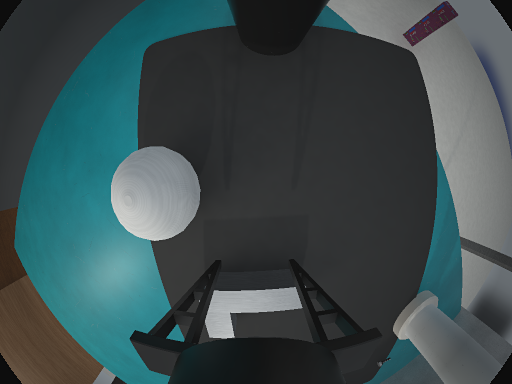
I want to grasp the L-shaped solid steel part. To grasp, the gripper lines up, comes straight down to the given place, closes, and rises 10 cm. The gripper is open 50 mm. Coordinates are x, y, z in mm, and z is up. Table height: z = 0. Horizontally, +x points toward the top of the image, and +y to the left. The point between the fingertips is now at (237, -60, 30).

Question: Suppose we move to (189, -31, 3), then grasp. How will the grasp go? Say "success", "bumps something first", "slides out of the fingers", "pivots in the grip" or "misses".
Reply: bumps something first

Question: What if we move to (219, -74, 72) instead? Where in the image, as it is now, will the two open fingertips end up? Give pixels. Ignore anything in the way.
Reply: (237, 318) and (319, 313)

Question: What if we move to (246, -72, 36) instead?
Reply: (236, 255) and (307, 253)
